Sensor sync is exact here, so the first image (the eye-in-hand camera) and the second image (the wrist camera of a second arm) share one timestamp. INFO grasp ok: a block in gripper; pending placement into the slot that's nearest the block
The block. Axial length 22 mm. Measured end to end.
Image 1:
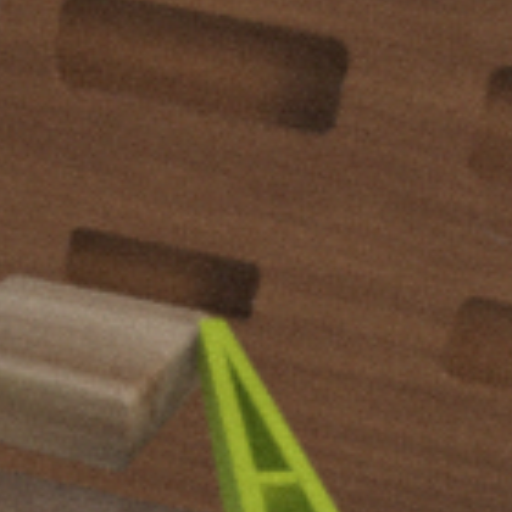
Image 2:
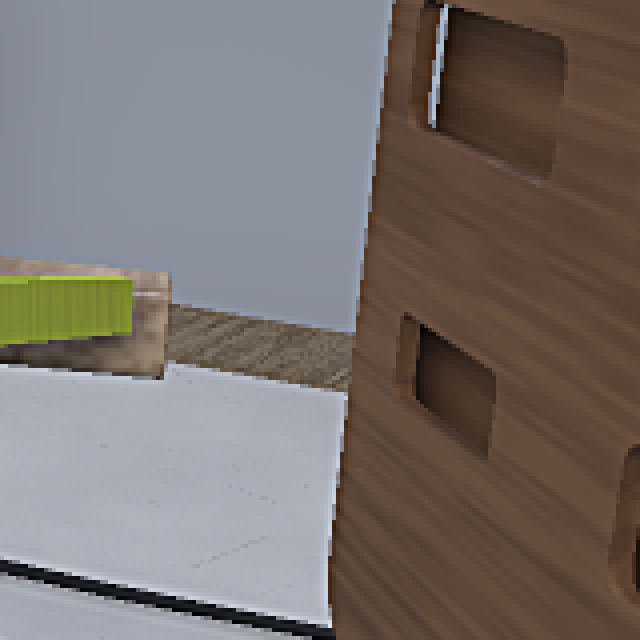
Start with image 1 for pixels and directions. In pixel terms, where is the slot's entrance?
(160, 276)
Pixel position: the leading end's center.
(105, 326)
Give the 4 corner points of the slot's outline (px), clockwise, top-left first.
(70, 225), (263, 264), (249, 328), (60, 288)
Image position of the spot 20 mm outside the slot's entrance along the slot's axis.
(139, 343)
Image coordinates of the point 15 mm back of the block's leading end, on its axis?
(43, 379)
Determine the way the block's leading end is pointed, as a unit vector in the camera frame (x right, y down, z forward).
[0.45, -0.32, 0.83]
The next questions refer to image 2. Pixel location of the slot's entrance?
(442, 386)
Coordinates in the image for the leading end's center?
(167, 324)
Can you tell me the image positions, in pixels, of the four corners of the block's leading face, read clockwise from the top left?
(170, 272), (172, 292), (163, 381), (162, 352)
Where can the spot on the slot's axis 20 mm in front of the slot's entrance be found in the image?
(244, 383)
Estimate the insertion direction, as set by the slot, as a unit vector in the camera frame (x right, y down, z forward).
[0.97, 0.00, 0.25]
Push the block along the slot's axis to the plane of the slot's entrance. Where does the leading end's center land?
(434, 330)
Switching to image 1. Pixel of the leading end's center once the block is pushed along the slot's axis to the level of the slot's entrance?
(139, 238)
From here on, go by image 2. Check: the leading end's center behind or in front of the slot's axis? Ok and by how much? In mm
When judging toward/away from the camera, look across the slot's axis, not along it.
2.4 mm behind
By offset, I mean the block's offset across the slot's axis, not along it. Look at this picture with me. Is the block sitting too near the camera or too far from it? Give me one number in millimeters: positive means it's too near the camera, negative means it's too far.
-2.4 mm
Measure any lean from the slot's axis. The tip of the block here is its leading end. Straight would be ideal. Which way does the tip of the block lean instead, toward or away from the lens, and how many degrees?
Toward the lens, 14°
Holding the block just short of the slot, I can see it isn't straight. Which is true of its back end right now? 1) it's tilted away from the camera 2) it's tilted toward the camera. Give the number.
1
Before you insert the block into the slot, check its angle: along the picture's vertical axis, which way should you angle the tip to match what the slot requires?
Up
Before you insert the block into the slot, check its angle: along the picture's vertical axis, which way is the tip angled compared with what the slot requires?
Down
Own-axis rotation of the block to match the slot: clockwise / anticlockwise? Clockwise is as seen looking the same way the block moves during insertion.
Clockwise
